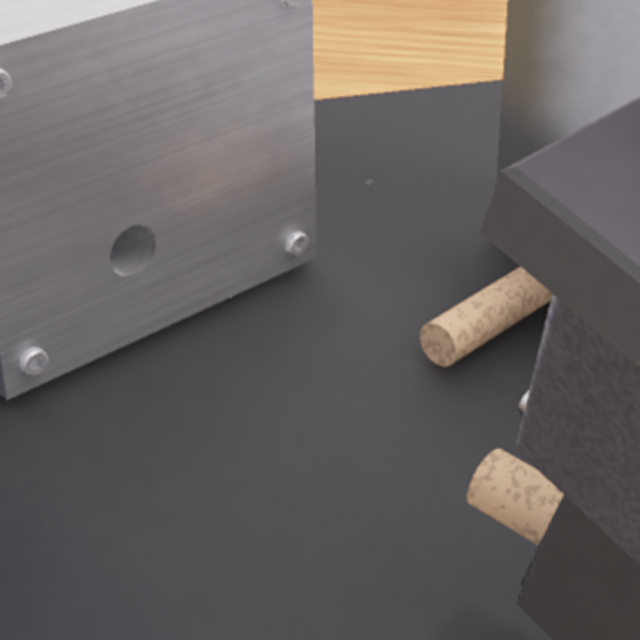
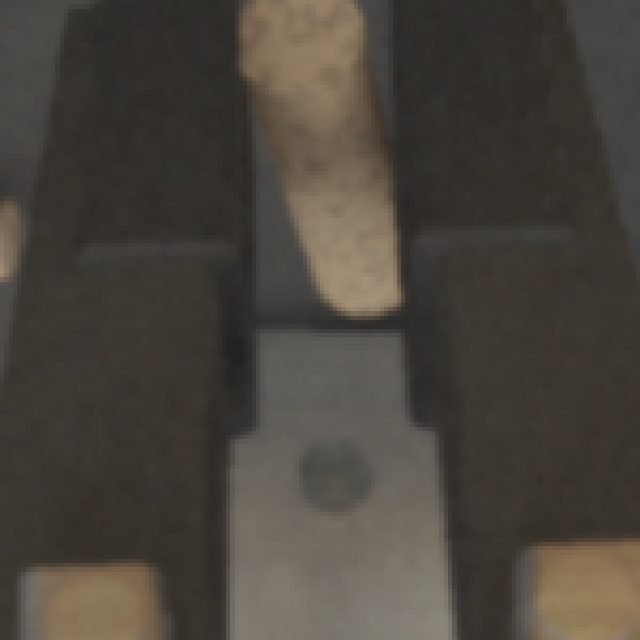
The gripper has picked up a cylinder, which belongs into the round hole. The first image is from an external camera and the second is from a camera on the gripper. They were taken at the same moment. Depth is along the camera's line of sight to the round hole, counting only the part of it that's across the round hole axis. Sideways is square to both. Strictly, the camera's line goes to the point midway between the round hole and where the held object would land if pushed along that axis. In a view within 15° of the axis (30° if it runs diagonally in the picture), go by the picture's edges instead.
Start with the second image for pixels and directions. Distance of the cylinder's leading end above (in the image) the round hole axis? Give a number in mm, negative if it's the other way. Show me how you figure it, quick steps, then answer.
Tip at (366, 265), round hole at (336, 475)
Gap along the axis ≈ 84.3 mm
Pushed straight in, it lands at (358, 491)
Its miss has a component of 16.2 px down in the image
Scale that way ≈ 8.18 px/mm
Offset = 16.2 / 8.18 = 2.0 mm
Final answer: -2.0
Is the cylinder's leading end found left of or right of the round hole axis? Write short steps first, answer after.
Tip at (366, 265), round hole at (336, 475)
Gap along the axis ≈ 84.3 mm
Pushed straight in, it lands at (358, 491)
Its miss has a component of 22.1 px right
Scale that way ≈ 8.14 px/mm
Offset = 22.1 / 8.14 = 2.7 mm
Final answer: right
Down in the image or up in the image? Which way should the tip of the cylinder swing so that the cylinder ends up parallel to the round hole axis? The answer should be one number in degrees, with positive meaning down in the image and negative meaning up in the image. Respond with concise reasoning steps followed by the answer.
Tip at (366, 265)
30 mm back along its center line: (309, 73)
If it were straight, that would be at (372, 112)
The difference has a component of 42.2 px up in the image
At about 14.0 px/mm, that's 42.2 / 14.0 = 3.0 mm
Its rear end leans asin(3.0 / 30) = 6° that way, so its tip points down in the image
Final answer: -6
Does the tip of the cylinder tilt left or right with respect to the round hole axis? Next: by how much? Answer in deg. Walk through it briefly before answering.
Tip at (366, 265)
30 mm back along its center line: (309, 73)
If it were straight, that would be at (372, 112)
The difference has a component of 63.1 px left
At about 15.4 px/mm, that's 63.1 / 15.4 = 4.1 mm
Its rear end leans asin(4.1 / 30) = 8° that way, so its tip points right
Final answer: 8 degrees right
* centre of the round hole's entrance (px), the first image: (133, 250)
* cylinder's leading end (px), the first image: (485, 476)
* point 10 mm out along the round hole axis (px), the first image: (168, 272)
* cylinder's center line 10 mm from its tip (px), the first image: (549, 513)
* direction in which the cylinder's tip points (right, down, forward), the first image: [-0.78, -0.40, 0.49]
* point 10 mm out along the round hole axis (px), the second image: (335, 456)
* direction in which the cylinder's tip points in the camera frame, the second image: [0.14, 0.52, 0.85]
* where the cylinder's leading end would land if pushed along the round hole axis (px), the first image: (119, 246)
